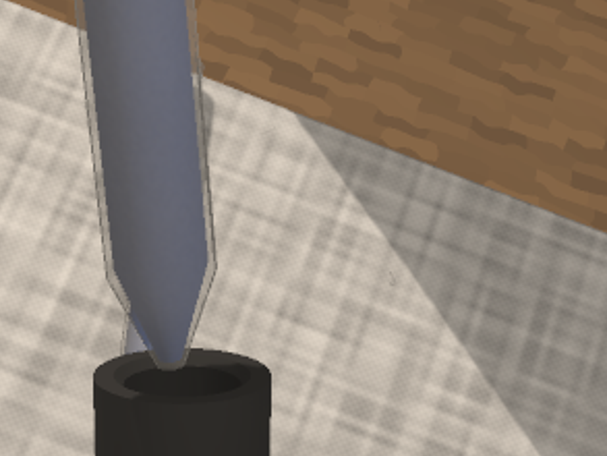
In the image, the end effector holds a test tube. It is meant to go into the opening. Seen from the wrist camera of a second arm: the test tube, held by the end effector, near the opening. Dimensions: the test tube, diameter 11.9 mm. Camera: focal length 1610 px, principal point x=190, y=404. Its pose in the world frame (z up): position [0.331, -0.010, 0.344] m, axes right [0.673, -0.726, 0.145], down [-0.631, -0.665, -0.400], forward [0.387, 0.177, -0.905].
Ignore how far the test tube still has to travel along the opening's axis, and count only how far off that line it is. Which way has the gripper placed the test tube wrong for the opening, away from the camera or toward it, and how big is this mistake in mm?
Away from the camera, 1.7 mm.

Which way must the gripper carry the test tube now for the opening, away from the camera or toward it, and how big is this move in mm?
Toward the camera, 1.7 mm.
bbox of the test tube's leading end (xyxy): [157, 359, 184, 370]
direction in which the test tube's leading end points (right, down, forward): [0.09, 0.91, 0.39]

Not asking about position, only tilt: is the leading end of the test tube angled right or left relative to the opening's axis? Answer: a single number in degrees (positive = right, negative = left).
+5

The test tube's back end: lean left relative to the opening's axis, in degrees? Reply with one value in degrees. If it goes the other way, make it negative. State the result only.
+5
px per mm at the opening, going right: 9.3
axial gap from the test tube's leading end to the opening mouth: 0.5 mm

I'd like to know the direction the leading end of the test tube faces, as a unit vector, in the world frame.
[-0.37, -0.60, -0.71]

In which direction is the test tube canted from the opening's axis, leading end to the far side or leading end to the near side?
far side

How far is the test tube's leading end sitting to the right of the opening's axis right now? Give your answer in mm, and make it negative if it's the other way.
-1.2

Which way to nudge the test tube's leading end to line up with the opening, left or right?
right

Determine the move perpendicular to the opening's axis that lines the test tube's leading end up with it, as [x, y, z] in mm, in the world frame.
[-0.1, -1.5, 1.4]
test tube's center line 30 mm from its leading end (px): x=143, y=91

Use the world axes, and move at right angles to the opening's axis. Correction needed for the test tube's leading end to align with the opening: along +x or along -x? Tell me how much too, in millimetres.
-x, 0.1 mm
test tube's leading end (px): x=170, y=365
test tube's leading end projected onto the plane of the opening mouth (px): x=170, y=369
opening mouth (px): x=182, y=374
